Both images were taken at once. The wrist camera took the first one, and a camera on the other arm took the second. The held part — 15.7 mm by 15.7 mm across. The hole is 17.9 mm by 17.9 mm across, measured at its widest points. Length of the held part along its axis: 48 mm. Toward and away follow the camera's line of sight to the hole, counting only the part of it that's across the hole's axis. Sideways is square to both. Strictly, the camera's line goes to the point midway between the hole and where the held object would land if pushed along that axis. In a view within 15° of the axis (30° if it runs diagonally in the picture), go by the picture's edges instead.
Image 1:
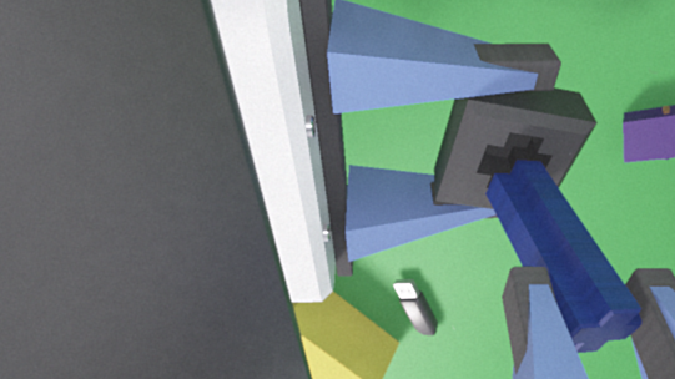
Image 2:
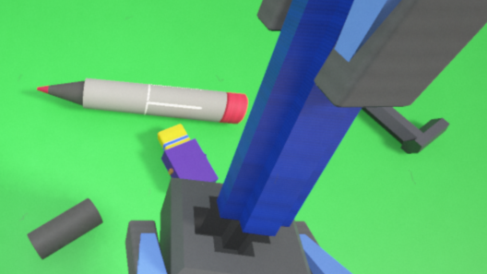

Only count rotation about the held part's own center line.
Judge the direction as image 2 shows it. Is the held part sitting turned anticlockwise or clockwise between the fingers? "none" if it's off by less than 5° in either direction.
clockwise
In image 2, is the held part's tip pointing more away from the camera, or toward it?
away
